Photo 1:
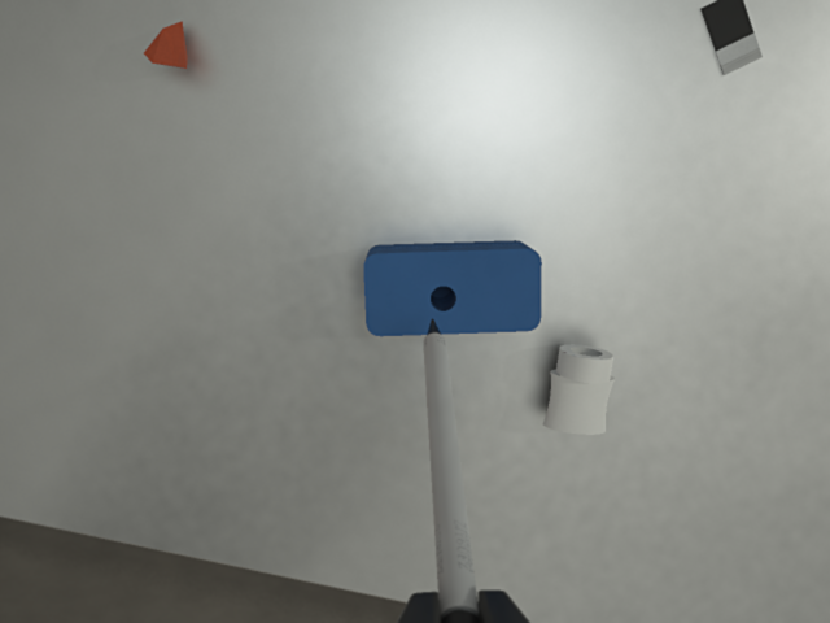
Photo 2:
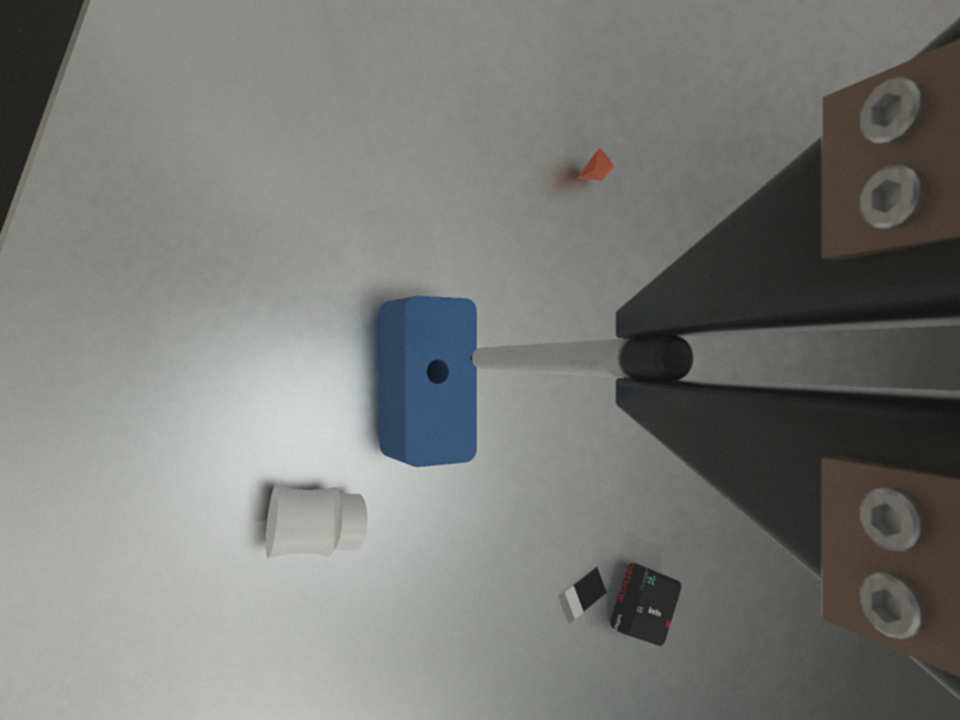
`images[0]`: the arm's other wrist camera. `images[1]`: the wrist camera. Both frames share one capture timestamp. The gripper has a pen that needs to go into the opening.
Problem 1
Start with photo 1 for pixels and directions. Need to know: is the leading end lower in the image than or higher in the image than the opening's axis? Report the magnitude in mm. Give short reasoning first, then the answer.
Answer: Leading end at [432, 319], opening at [443, 298]
Gap along the axis ≈ 28.9 mm
Pushed straight in, it lands at [428, 302]
Its miss has a component of 3.4 px down in the image
Scale that way ≈ 2.54 px/mm
Offset = 3.4 / 2.54 = 1.3 mm
So: lower, 1.3 mm
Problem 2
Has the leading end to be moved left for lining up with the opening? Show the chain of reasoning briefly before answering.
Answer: Leading end at [432, 319], opening at [443, 298]
Gap along the axis ≈ 28.9 mm
Pushed straight in, it lands at [428, 302]
Its miss has a component of 14.5 px left
Scale that way ≈ 2.59 px/mm
Offset = 14.5 / 2.59 = 5.6 mm
So: no
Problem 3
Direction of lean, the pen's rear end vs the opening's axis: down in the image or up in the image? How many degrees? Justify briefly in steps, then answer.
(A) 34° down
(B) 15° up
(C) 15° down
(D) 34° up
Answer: Leading end at [432, 319]
50 mm back along its center line: [440, 404]
If it were straight, that would be at [441, 362]
The difference has a component of 44.7 px down in the image
At about 3.47 px/mm, that's 44.7 / 3.47 = 12.9 mm
Its rear end leans asin(12.9 / 50) = 15° that way, so its leading end points up in the image
So: C
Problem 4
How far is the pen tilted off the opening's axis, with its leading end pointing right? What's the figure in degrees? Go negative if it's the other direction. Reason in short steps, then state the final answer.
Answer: Leading end at [432, 319]
50 mm back along its center line: [440, 404]
If it were straight, that would be at [441, 362]
The difference has a component of 0.3 px left
At about 3.64 px/mm, that's 0.3 / 3.64 = 0.1 mm
Its rear end leans asin(0.1 / 50) = 0° that way
So: 0
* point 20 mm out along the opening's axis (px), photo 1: [446, 310]
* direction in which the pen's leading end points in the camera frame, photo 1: [-0.02, -0.46, 0.89]
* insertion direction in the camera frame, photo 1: [-0.02, -0.22, 0.98]
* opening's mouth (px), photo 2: [437, 371]
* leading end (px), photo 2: [470, 358]
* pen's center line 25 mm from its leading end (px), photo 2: [490, 358]
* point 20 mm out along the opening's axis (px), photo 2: [461, 372]
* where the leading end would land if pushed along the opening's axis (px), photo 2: [435, 357]
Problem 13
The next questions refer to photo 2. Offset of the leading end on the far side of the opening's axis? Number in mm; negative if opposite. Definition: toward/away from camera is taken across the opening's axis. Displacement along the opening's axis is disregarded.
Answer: -1.4
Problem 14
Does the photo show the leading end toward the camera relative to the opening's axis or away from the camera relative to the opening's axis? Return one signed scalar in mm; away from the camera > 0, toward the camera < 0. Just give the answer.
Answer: -1.4
